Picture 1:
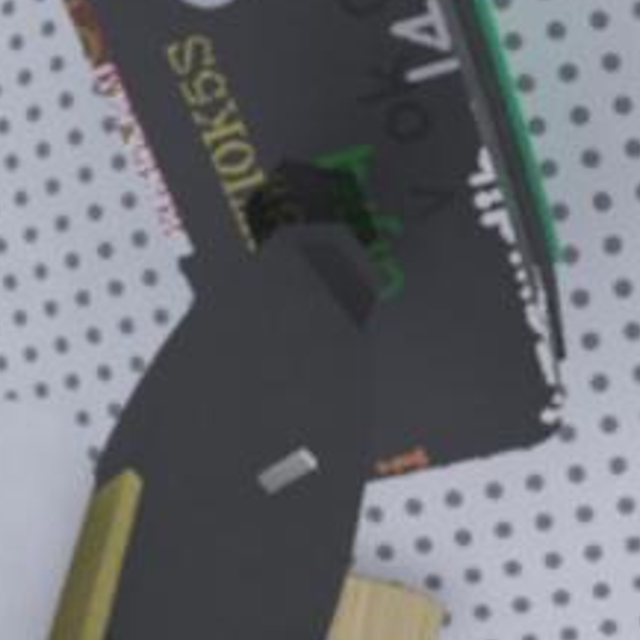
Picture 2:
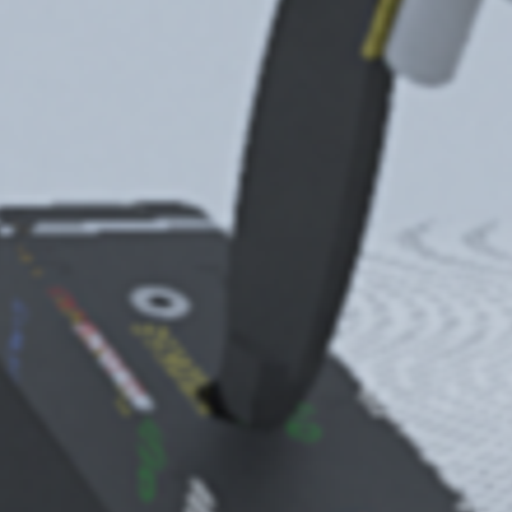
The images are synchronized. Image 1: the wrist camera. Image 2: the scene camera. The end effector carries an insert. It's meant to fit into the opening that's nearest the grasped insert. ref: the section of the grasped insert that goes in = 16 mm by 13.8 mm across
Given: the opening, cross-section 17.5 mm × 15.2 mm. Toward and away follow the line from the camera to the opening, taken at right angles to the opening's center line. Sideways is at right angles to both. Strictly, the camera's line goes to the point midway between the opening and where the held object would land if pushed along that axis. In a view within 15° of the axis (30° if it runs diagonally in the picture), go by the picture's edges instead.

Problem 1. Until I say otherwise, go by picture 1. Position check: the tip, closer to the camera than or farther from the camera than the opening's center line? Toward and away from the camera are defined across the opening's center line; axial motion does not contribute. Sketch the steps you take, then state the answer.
Picture 1: tip at [323, 261], opening at [308, 222]
Picture 2: tip at [260, 414], opening at [244, 402]
Let g be the gap along the axis, d the offset away from picture 1's camera, and s the offset to the right in picture 1
s ≈ 3.5 mm
In picture 1 it looks 3.7 mm out along the axis: 0.4 g + 0.92 d - 0.03 s = 3.7
In picture 2 it looks -1.3 mm out along the axis: 0.88 g - 0.46 d - 0.08 s = -1.3
Solving: g = 0.8 mm, d = 3.8 mm
Answer: Farther

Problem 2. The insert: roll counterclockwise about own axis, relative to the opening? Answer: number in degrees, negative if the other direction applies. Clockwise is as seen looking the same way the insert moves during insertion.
+17

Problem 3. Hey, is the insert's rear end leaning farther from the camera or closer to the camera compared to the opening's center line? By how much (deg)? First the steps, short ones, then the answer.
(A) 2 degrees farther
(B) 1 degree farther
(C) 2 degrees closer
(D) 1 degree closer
If it were straight, the insert would be seen about 25° from end-on
It's seen about 23° from end-on
Its rear end leans 25 - 23 = 2° closer to the camera, so its tip points farther from the camera
Answer: C

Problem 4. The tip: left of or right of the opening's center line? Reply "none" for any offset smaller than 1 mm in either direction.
Right
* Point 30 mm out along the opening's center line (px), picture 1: [260, 334]
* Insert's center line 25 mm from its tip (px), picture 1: [290, 349]
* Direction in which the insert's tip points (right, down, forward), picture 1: [0.11, -0.50, 0.86]
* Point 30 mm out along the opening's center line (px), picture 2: [278, 231]
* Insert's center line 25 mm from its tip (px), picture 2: [289, 269]
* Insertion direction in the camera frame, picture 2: [-0.20, 0.81, 0.55]
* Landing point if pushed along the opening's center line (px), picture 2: [259, 418]
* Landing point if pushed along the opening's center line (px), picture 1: [324, 258]
